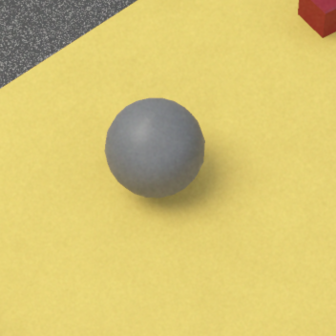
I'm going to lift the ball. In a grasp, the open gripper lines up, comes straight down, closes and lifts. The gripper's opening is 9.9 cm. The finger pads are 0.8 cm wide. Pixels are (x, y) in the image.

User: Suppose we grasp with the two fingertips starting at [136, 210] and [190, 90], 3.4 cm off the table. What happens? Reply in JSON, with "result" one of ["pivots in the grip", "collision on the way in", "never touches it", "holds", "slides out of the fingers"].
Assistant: {"result": "holds"}
